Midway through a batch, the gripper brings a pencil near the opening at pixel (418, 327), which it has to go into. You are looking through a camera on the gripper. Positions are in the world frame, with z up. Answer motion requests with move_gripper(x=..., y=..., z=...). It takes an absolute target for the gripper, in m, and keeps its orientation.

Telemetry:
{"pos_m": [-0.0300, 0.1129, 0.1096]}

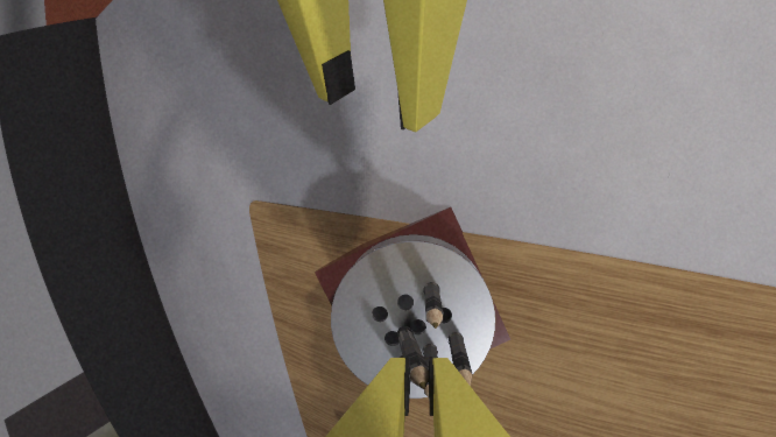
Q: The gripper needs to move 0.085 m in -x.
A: move_gripper(x=-0.1150, y=0.1129, z=0.1096)
